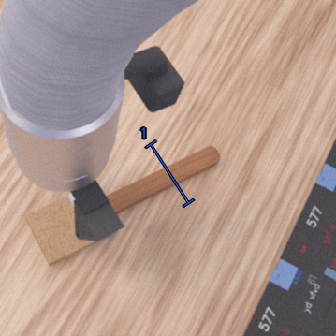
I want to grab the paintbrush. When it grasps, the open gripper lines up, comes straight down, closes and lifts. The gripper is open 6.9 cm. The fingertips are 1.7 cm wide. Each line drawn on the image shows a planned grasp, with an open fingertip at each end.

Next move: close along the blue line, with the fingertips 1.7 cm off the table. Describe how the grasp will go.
The fingers miss it, and close on air.
